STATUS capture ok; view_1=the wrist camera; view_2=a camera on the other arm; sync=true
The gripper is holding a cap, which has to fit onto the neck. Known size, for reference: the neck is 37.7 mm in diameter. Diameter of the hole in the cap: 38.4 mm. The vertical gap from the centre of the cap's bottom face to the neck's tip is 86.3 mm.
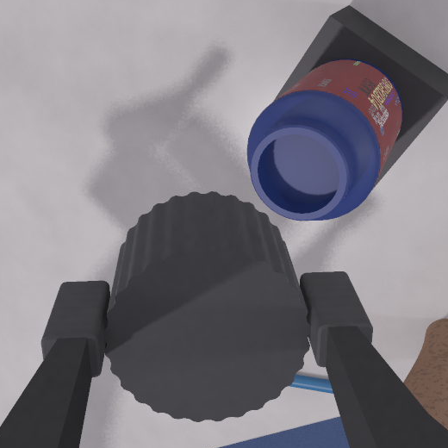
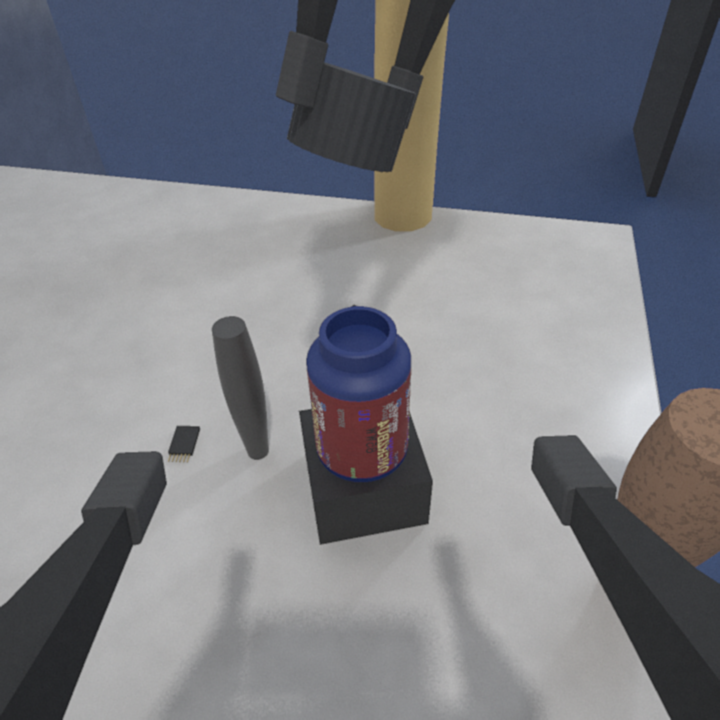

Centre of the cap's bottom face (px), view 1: (203, 270)
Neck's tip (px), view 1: (297, 174)
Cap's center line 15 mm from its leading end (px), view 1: (205, 304)
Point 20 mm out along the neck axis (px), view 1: (281, 194)
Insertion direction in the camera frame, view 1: [0.38, -0.36, 0.85]
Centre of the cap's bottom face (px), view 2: (340, 153)
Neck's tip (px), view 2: (357, 329)
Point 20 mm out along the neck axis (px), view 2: (356, 297)
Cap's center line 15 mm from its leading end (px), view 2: (351, 113)
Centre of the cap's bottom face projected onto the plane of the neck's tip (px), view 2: (349, 323)
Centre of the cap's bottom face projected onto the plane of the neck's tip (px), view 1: (298, 158)
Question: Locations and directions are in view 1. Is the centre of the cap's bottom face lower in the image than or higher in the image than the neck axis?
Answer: Higher
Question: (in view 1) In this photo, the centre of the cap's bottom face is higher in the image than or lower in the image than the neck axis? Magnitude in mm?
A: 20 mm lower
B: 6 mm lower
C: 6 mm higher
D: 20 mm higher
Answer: C
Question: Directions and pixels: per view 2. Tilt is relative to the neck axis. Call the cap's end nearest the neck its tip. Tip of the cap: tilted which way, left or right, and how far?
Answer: 18.7° to the left
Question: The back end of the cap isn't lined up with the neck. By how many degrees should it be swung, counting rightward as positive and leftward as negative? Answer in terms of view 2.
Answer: -18.7°
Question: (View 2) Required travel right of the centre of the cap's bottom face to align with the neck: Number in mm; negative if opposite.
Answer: 4
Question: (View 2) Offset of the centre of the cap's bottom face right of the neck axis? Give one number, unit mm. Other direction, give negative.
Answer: -4
